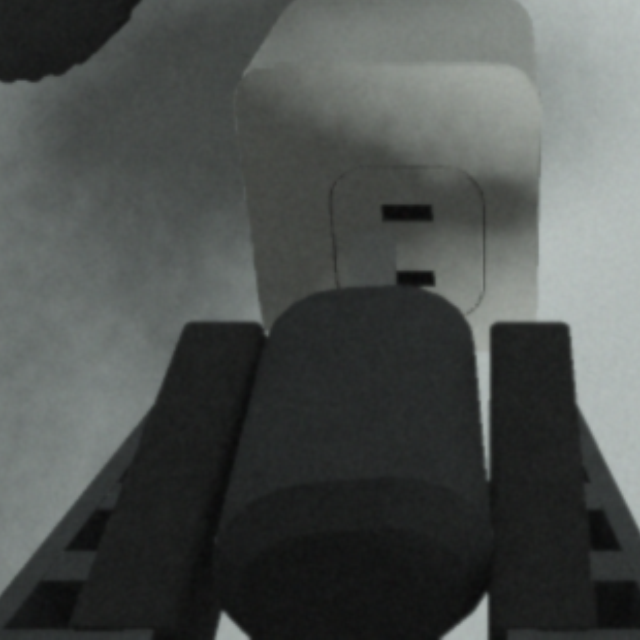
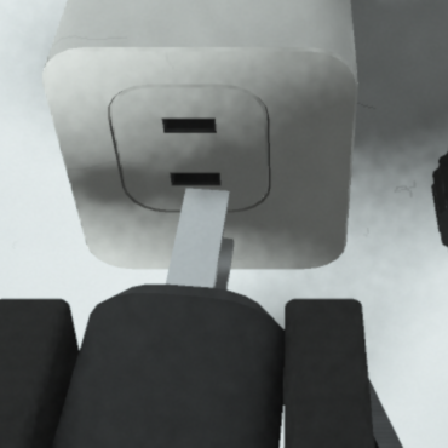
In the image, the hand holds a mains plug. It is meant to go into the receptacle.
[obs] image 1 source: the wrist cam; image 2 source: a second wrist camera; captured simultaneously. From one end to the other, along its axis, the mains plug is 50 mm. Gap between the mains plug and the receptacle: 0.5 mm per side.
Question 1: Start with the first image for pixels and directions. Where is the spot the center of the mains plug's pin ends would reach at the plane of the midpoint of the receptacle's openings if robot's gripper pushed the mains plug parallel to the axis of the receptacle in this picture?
(385, 231)
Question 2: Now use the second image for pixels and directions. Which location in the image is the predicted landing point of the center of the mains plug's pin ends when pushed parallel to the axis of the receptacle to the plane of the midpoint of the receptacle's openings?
(216, 165)
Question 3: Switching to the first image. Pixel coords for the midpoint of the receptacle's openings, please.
(408, 246)
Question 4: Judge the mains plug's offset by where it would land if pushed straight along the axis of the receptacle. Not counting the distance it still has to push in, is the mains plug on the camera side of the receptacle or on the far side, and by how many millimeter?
On the camera side, 2.3 mm.
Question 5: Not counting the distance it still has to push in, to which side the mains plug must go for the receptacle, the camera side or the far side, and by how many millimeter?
To the far side, 2.3 mm.
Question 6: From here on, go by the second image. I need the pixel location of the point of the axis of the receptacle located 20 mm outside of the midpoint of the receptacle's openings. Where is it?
(178, 264)
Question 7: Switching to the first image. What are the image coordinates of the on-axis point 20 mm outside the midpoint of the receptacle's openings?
(395, 337)
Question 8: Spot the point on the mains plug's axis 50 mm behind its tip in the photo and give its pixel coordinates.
(353, 597)
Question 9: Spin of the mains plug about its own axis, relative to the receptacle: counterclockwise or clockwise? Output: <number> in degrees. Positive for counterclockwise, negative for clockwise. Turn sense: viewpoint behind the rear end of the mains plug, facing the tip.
0
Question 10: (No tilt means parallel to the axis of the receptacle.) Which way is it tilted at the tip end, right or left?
left
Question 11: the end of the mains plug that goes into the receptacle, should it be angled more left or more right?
right
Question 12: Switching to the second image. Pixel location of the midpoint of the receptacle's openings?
(192, 153)
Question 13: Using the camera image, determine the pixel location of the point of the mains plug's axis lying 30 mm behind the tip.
(173, 424)
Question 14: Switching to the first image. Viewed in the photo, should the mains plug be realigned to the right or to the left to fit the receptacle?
Right
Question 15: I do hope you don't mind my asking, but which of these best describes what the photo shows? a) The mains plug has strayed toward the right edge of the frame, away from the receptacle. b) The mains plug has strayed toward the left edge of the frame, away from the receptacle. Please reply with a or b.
b
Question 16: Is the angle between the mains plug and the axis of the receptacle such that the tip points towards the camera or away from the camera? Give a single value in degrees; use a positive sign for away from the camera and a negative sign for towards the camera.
4
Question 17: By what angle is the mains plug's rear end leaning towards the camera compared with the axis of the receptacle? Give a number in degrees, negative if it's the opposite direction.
4
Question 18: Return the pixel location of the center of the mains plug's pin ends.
(378, 270)
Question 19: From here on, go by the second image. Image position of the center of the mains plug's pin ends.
(211, 215)
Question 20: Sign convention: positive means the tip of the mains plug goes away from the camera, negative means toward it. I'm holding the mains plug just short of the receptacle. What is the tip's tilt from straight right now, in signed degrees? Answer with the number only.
-4
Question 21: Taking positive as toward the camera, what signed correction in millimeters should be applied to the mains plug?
+2.5 mm
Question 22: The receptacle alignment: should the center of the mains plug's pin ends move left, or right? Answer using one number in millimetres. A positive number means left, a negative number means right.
3.9
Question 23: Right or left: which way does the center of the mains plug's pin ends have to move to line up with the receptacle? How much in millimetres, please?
Left, 3.9 mm
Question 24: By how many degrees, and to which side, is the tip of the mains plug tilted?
4° to the right
